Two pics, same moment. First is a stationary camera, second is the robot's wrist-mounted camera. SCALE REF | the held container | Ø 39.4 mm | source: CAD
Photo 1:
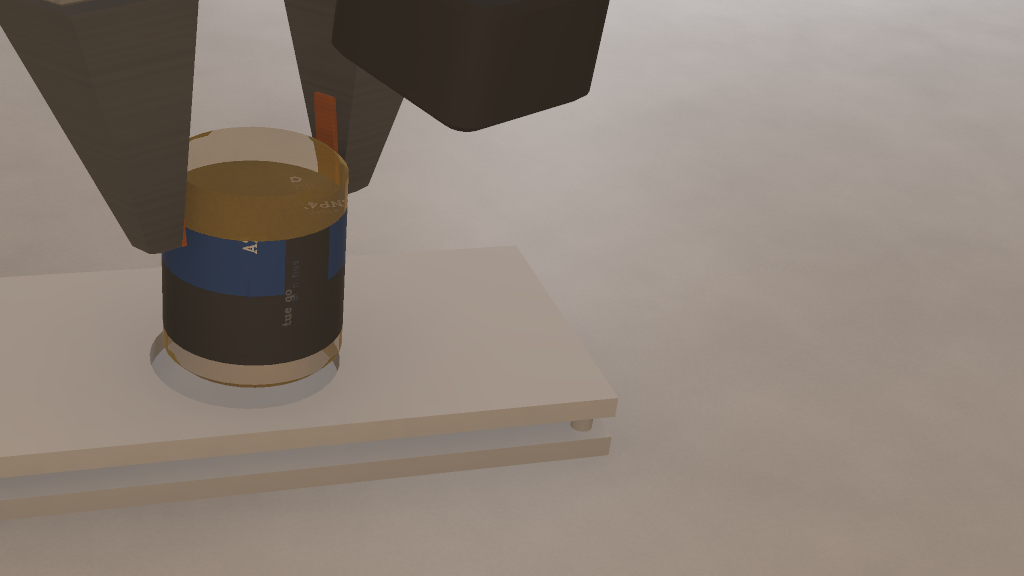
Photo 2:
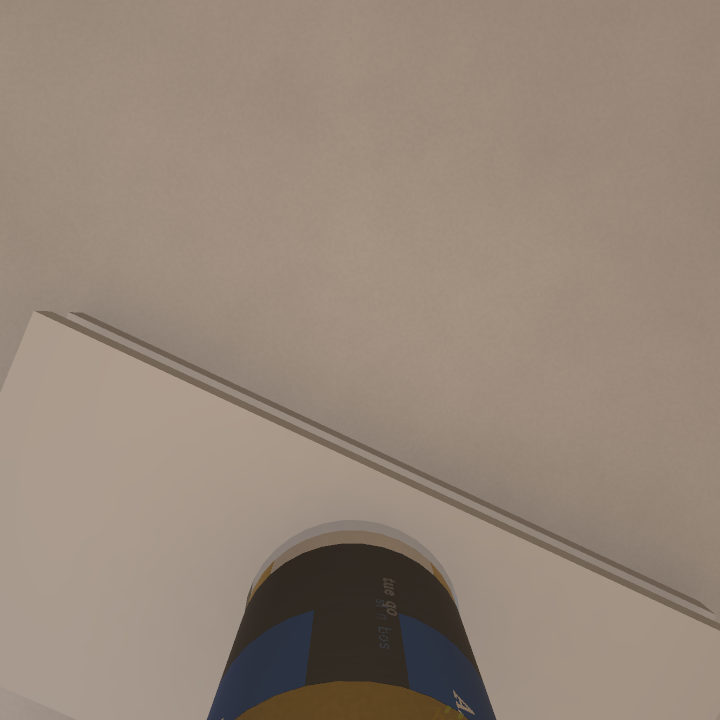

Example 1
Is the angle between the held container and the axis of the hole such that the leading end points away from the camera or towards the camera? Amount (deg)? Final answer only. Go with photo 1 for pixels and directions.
1° towards
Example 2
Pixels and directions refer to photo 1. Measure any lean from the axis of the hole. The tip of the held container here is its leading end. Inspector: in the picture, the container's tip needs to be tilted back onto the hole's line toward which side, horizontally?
Left
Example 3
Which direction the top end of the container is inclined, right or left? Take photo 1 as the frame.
It is inclined to the left.
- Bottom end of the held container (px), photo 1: (253, 345)
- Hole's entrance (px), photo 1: (245, 355)
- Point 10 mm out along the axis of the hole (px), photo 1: (247, 317)
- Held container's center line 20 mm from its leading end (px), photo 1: (254, 266)
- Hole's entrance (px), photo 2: (352, 624)
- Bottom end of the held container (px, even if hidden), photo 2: (351, 624)
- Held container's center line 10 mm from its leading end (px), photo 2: (351, 664)
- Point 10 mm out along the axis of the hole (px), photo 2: (351, 660)
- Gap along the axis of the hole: 4 mm
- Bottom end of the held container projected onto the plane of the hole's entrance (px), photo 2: (351, 611)
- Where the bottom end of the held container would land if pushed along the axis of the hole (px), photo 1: (252, 360)
